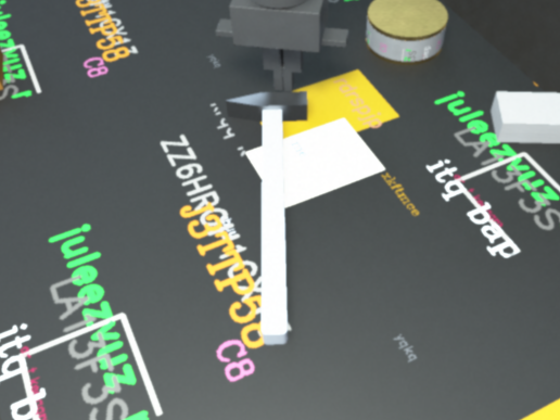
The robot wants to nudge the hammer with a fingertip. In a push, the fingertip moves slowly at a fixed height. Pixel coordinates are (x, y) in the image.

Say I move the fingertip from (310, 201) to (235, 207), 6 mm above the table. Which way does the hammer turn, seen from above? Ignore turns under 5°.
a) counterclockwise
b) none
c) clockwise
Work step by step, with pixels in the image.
In the image, it goes mostly left.
The center of mass is at (274, 123).
The push's line passes below the center of mass.
Pushing left, below the center of mass, turns it clockwise.
Answer: c
